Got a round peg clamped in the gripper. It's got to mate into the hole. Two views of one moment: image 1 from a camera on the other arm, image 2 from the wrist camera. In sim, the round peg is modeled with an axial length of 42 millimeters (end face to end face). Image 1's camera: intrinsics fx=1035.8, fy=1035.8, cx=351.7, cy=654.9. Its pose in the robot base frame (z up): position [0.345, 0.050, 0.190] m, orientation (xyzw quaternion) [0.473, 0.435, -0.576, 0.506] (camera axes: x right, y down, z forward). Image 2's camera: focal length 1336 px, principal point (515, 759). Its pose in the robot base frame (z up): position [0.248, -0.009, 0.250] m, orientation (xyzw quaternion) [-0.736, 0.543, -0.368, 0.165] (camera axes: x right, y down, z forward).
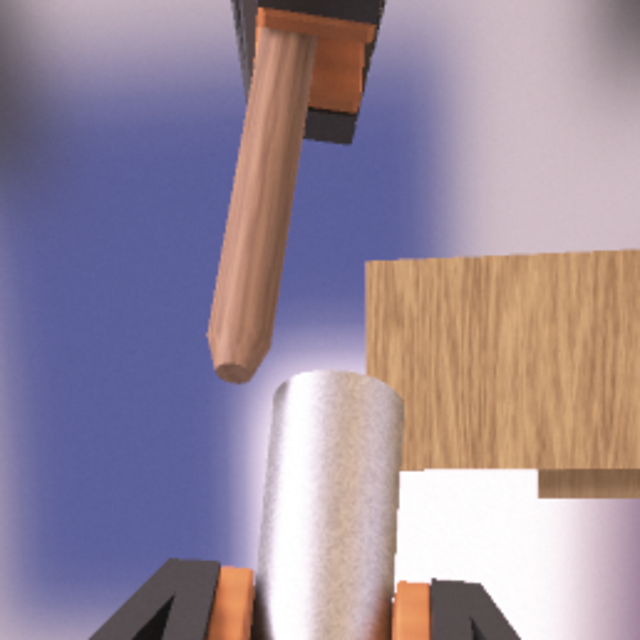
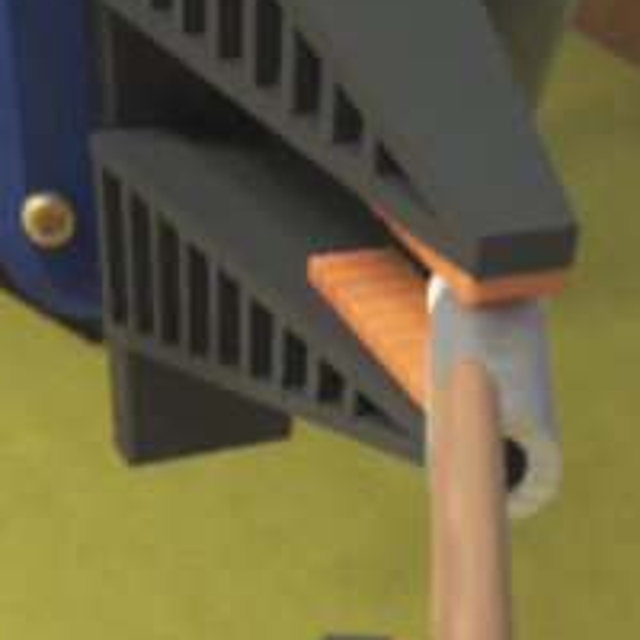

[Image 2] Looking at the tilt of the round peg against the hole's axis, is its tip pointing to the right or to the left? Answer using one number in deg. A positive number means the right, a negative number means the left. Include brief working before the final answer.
Tip at (466, 373)
20 mm back along its center line: (471, 598)
If it were straight, that would be at (471, 584)
The difference has a component of 0.0 px to the left
At about 19.82 px/mm, that's 0.0 / 19.82 = 0.0 mm
Its rear end leans asin(0.0 / 20) = 0° that way
Answer: 0

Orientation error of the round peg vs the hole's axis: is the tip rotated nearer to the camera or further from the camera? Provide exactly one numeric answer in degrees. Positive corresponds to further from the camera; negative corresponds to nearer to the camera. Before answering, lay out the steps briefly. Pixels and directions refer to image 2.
Tip at (466, 373)
20 mm back along its center line: (471, 598)
If it were straight, that would be at (471, 584)
The difference has a component of 13.9 px further from the camera
At about 15.4 px/mm, that's 13.9 / 15.4 = 0.9 mm
Its rear end leans asin(0.9 / 20) = 3° that way, so its tip points nearer to the camera
Answer: -3

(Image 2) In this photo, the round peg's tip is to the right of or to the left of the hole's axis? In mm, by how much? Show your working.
Tip at (466, 373), hole at (493, 469)
Gap along the axis ≈ 0.2 mm
Pushed straight in, it lands at (466, 371)
Its miss has a component of 23.6 px to the left
Scale that way ≈ 16.01 px/mm
Offset = 23.6 / 16.01 = 1.5 mm
Answer: Left, 1.5 mm

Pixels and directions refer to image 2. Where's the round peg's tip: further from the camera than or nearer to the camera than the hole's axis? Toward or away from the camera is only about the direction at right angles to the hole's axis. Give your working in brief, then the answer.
Image 2: tip at (466, 373), hole at (493, 469)
Image 1: tip at (233, 373), hole at (338, 406)
Let g be the gap along the axis, d the offset away from image 2's camera, and s the offset to the right in image 2
s ≈ -1.5 mm
In image 2 it looks -5.8 mm out along the axis: 0.57 g + 0.82 d + 0.01 s = -5.8
In image 1 it looks 1.5 mm out along the axis: 0.87 g - 0.08 d - 0.49 s = 1.5
Solving: g = 0.2 mm, d = -7.2 mm
Answer: Nearer
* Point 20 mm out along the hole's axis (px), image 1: (357, 157)
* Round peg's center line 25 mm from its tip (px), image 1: (284, 63)
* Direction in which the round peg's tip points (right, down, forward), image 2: [-0.04, -0.76, 0.65]
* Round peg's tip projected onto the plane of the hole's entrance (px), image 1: (233, 375)
